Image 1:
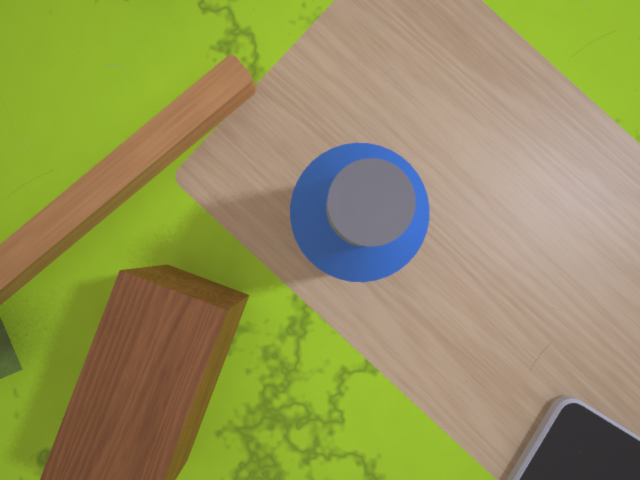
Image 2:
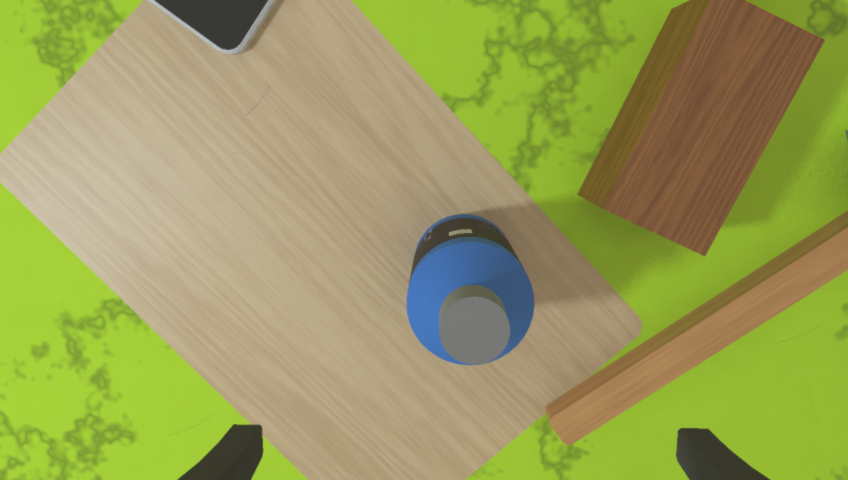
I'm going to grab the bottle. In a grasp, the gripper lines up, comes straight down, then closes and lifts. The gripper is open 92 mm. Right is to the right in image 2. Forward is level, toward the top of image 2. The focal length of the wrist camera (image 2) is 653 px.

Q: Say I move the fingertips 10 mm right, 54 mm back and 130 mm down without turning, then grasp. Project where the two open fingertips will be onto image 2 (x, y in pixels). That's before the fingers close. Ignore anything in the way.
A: (370, 411) and (582, 413)

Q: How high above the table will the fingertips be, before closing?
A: 105 mm

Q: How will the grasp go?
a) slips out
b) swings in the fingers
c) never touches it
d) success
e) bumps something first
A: c

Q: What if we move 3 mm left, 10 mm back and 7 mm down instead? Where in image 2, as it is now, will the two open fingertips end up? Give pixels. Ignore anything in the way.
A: (258, 462) and (648, 466)

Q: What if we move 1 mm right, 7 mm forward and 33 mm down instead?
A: (296, 355) and (636, 357)

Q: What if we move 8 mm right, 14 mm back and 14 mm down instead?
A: (310, 465) and (683, 469)

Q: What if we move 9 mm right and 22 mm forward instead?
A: (299, 346) and (726, 348)

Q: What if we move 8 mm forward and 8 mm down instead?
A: (270, 392) and (666, 395)

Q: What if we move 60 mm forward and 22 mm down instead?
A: (276, 163) and (661, 163)
